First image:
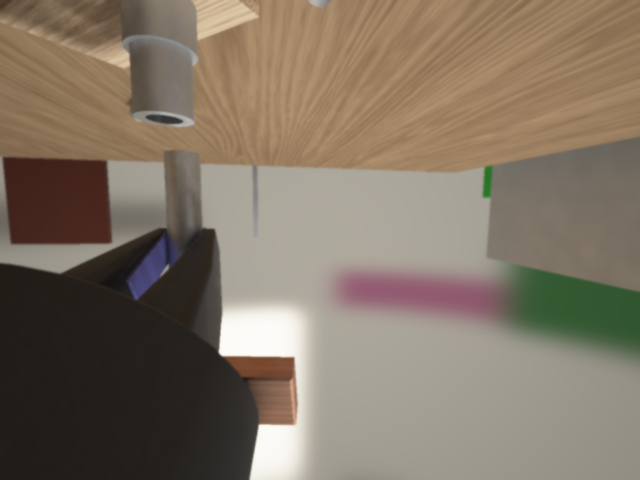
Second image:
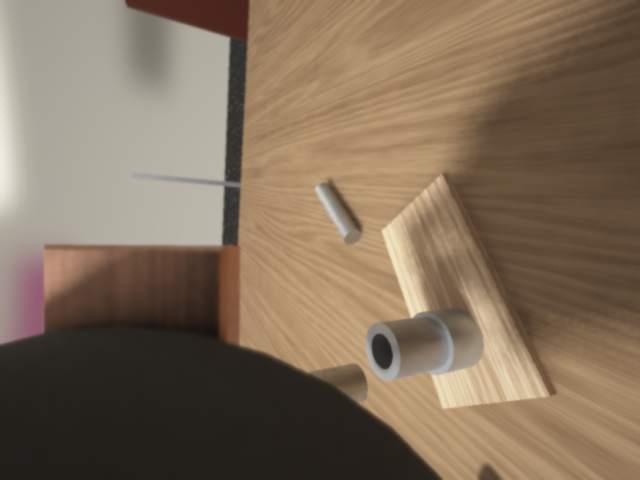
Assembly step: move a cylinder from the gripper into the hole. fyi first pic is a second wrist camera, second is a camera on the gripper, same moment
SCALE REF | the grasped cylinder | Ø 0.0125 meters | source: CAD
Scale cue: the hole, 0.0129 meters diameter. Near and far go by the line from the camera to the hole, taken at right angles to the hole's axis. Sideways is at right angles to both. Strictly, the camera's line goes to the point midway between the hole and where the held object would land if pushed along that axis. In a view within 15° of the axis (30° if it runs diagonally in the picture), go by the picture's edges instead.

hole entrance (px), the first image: x=164, y=119
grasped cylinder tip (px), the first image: x=182, y=153
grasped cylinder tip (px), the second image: x=357, y=382
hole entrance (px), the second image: x=381, y=351
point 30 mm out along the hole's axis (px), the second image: x=308, y=364
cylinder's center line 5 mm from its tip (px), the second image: x=344, y=385
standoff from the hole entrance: 12.9 mm
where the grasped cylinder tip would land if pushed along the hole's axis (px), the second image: x=387, y=375
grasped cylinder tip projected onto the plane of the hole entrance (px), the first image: x=181, y=117

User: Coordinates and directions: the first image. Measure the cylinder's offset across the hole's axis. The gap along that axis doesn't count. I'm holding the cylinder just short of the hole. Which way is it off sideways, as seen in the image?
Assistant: Right.

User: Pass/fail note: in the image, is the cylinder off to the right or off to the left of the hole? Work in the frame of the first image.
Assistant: Off to the right
